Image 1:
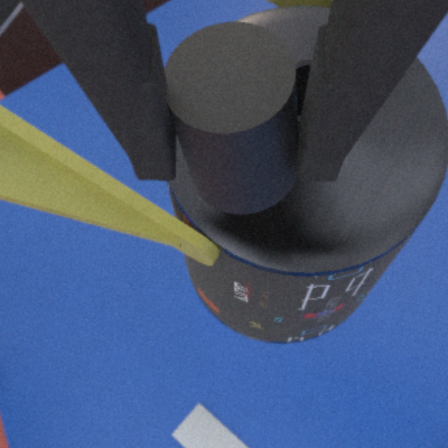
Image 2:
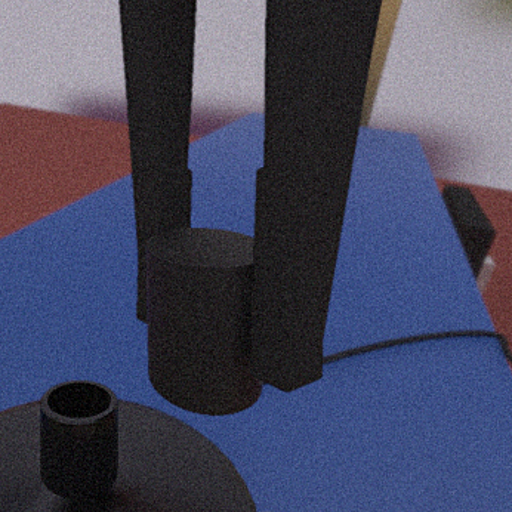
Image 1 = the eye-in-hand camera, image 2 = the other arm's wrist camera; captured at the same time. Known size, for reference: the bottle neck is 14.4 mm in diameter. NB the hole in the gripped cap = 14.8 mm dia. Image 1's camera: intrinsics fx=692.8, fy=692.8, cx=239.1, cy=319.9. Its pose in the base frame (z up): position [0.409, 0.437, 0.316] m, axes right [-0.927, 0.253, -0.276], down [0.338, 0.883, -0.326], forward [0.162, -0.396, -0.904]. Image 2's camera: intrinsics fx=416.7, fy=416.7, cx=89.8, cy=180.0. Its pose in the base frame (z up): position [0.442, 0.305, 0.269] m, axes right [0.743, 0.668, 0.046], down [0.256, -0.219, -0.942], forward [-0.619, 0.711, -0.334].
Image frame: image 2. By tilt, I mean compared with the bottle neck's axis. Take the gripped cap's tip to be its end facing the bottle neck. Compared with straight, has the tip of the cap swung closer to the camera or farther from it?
farther

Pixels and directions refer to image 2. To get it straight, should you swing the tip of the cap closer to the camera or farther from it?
closer
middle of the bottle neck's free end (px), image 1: (313, 91)
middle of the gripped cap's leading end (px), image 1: (244, 166)
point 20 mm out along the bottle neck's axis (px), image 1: (327, 26)
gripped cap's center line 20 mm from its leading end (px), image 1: (231, 95)
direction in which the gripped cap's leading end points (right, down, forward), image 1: [0.10, 0.33, 0.94]
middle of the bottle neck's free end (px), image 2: (79, 399)
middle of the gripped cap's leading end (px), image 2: (203, 376)
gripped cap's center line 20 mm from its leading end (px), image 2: (204, 271)
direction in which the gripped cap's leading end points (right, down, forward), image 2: [0.04, 0.98, 0.18]
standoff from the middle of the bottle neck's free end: 5.2 mm
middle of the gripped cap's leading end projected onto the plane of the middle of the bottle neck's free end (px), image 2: (203, 404)
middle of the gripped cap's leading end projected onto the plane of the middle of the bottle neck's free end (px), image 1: (244, 178)

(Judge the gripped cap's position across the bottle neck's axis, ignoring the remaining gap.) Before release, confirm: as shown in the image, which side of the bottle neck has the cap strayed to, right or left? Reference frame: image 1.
Left

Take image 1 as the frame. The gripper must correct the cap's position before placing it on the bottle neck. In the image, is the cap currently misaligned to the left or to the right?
To the left
